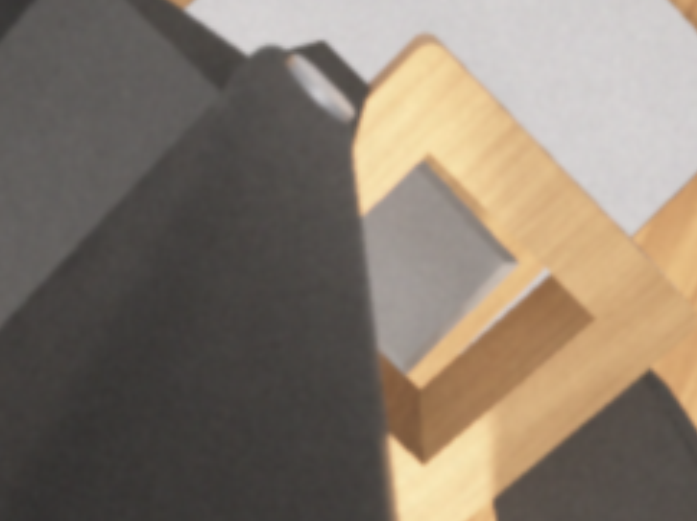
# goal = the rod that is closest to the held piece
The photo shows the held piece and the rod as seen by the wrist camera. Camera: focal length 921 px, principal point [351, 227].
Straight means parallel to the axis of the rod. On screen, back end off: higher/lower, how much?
Lower, 17.1°

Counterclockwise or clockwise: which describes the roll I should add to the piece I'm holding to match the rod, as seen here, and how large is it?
Clockwise, 2.1°.

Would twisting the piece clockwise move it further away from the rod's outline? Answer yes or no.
No

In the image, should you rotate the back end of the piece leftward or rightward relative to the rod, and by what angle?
Rightward, 8.5°

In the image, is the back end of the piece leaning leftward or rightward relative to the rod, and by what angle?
Leftward, 8.5°

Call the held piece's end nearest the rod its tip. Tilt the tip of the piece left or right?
Left
